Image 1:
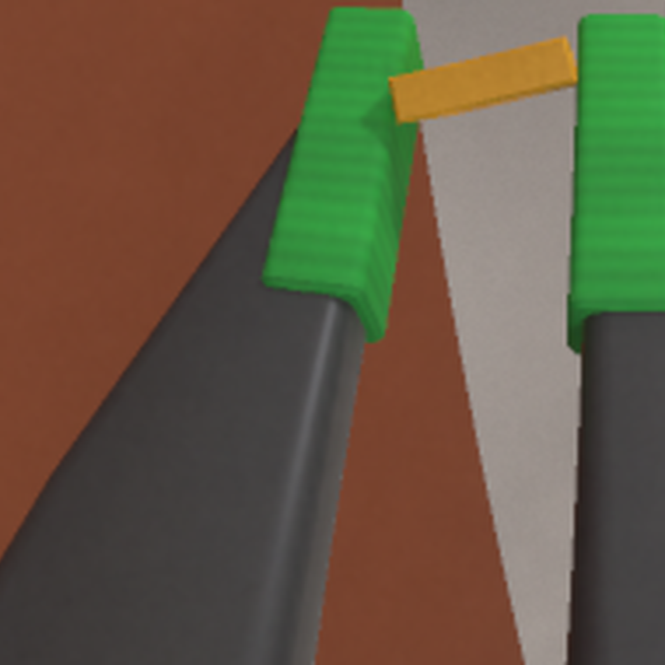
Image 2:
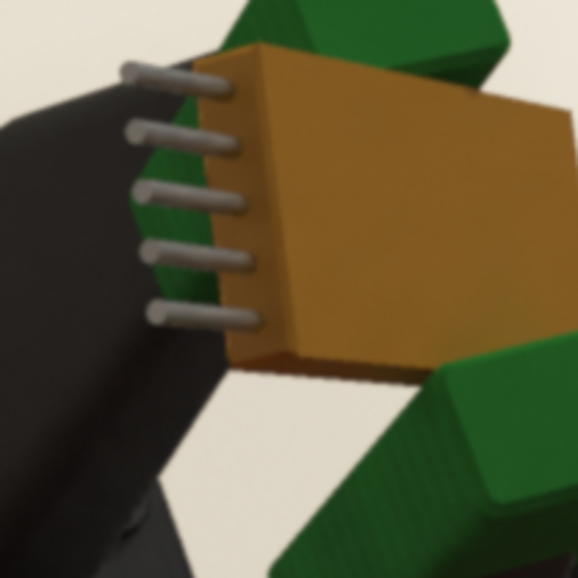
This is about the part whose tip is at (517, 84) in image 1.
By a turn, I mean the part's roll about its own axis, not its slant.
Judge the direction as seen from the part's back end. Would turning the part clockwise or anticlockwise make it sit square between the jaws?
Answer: Clockwise
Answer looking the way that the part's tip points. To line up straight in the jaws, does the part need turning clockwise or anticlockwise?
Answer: Clockwise
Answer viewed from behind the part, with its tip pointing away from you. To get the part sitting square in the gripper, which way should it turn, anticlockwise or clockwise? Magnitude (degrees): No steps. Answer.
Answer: 15.3° clockwise
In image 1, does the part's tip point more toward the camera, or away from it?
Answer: Away
